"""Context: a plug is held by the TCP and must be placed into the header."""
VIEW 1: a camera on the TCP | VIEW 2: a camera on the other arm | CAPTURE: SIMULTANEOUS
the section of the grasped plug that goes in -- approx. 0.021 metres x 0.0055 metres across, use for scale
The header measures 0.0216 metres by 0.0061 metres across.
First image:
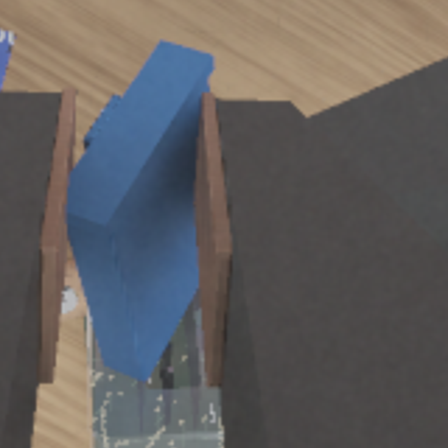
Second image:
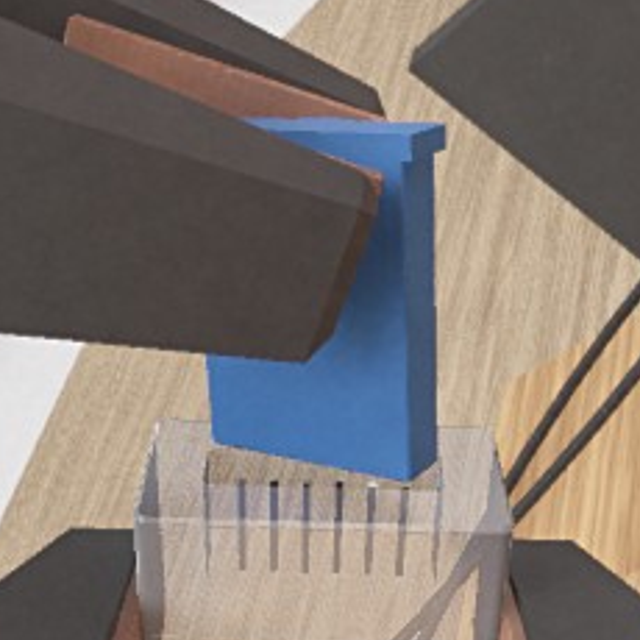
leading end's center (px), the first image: [168, 295]
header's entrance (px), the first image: [166, 303]
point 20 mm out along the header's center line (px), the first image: [174, 181]
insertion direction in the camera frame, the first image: [-0.05, 0.81, 0.59]
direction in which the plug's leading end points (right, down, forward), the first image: [0.10, 0.75, 0.65]
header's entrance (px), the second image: [323, 469]
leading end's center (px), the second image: [321, 452]
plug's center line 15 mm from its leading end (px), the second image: [313, 291]
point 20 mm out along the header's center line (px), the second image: [330, 265]
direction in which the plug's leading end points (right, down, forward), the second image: [0.05, 0.93, 0.36]
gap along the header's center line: 1.8 mm
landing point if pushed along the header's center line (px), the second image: [321, 469]
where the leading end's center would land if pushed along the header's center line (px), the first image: [167, 305]
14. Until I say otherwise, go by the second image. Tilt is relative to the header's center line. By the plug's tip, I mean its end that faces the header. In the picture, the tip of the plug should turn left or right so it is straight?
left
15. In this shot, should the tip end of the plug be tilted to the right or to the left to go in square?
It should be tilted to the left.
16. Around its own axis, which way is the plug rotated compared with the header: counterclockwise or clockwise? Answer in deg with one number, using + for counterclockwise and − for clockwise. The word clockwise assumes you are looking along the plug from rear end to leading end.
-31
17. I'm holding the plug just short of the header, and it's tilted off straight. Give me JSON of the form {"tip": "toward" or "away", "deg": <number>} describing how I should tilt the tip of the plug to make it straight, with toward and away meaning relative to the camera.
{"tip": "away", "deg": 9}
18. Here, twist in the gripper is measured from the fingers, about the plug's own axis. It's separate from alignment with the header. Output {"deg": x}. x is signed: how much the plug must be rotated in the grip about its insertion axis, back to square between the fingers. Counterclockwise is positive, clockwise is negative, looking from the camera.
{"deg": 27}
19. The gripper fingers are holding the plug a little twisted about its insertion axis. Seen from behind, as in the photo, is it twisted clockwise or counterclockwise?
Clockwise
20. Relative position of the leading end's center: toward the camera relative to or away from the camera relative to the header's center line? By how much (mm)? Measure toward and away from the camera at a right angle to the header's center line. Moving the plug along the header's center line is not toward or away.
0.1 mm toward
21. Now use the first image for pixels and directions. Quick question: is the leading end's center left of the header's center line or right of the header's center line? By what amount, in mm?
0.1 mm right
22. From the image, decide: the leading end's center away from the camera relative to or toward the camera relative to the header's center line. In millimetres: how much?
0.2 mm toward
